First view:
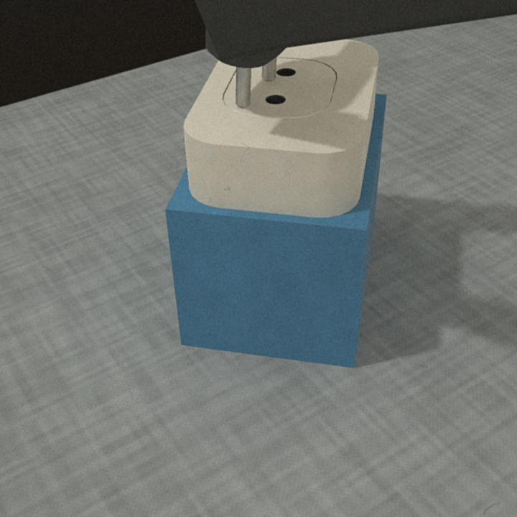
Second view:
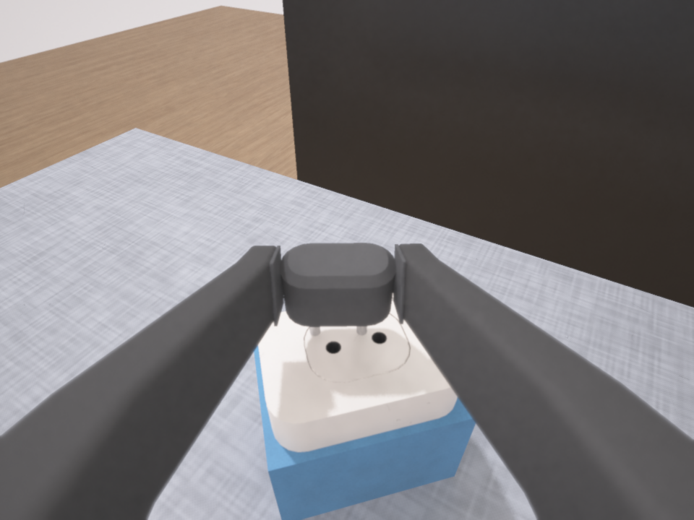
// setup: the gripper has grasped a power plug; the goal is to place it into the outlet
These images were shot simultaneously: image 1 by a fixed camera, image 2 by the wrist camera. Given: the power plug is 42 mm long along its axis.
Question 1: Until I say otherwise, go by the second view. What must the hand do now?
Swing the power plug's upper end 4 deg to the far side, pivoting on its tip. Turn it 13 deg counterclockwise, as seen from its upper end. Move the power plug 7 mm right and 5 mm to the near side. Then push it straight in.
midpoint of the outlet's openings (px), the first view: (281,85)
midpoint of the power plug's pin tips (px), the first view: (256,91)
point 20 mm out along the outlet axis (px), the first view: (281,22)
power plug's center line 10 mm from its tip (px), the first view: (257,60)
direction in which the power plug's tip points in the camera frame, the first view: [-0.04, 0.76, 0.65]
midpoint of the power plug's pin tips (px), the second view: (338,332)
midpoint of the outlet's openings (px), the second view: (356,342)
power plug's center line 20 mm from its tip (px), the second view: (338,300)
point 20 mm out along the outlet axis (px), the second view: (357,308)
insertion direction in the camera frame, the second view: [0.00, 0.75, 0.66]
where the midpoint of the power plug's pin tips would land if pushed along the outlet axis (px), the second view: (338,332)
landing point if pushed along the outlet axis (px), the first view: (256,92)
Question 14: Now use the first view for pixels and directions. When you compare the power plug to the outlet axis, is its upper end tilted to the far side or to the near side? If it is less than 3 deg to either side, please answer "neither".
neither
